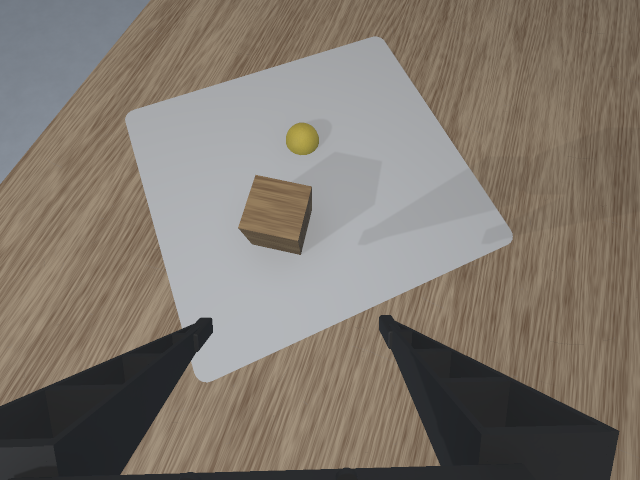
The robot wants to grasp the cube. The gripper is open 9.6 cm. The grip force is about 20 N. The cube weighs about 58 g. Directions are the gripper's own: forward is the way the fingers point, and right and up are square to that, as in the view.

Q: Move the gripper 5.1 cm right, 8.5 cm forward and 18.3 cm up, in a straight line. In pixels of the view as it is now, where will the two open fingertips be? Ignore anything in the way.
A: [303, 58] and [421, 60]

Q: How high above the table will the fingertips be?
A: 7.1 cm

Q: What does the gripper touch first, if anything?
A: Nothing
